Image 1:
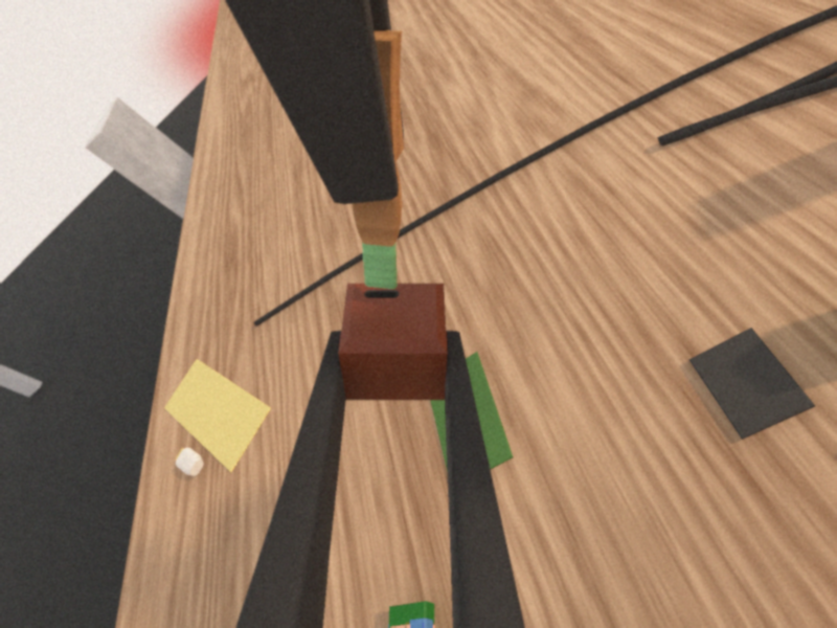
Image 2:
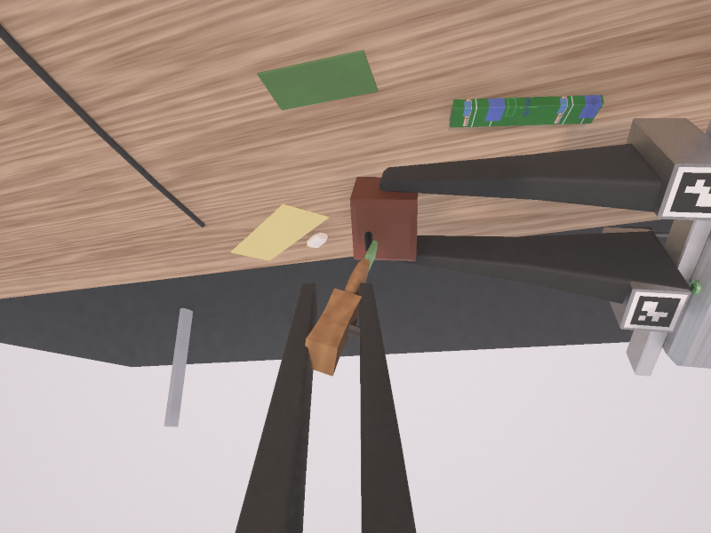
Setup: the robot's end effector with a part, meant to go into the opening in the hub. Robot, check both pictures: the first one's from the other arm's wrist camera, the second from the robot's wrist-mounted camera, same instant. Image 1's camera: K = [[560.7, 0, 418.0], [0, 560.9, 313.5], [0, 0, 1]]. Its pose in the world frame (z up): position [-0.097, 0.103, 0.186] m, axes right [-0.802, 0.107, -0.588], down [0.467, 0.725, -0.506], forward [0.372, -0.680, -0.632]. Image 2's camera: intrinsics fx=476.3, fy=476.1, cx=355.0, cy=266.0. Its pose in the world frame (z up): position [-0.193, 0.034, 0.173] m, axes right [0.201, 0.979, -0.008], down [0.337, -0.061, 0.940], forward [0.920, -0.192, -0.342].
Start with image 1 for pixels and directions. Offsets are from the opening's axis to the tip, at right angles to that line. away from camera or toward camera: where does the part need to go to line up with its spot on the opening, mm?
away from camera, 2 mm
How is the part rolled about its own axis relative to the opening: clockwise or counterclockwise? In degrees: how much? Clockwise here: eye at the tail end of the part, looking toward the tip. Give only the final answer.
Clockwise, 11°
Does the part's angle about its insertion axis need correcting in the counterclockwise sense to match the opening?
Yes.
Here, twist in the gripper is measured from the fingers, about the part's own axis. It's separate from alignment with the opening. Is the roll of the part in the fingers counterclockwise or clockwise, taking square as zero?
Clockwise
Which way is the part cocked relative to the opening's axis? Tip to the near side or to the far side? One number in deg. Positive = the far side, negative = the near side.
-10
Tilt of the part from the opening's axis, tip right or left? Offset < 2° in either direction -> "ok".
ok
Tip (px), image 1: x=381, y=285
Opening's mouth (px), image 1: x=381, y=293
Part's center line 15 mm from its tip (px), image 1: x=378, y=227
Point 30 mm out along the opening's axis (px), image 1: x=374, y=188
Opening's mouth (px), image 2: x=368, y=241
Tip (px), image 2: x=374, y=249
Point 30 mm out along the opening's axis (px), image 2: x=358, y=293
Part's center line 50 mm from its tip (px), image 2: x=323, y=350
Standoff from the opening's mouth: 5 mm
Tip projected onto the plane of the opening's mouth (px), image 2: x=375, y=241
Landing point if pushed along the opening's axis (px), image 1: x=382, y=300
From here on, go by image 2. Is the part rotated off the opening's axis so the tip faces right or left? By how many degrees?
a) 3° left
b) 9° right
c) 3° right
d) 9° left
b
